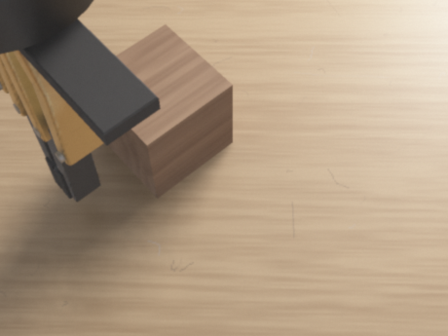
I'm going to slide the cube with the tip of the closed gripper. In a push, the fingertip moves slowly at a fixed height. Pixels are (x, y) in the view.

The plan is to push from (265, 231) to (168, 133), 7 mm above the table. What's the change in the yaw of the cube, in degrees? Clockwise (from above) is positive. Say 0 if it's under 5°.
0
